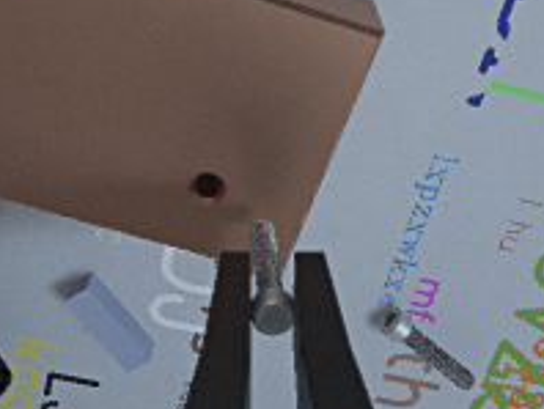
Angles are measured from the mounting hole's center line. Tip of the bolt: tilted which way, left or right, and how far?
3.8° to the left

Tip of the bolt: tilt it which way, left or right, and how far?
3.8° to the right

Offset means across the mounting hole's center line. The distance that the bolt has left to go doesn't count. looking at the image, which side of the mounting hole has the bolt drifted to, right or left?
right

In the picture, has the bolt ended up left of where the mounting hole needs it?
No

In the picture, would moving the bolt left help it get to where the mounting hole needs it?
Yes

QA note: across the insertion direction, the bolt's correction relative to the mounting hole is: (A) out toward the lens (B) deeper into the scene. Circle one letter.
A

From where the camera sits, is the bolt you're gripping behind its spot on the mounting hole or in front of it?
Behind

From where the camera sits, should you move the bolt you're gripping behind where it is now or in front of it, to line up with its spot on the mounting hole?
In front
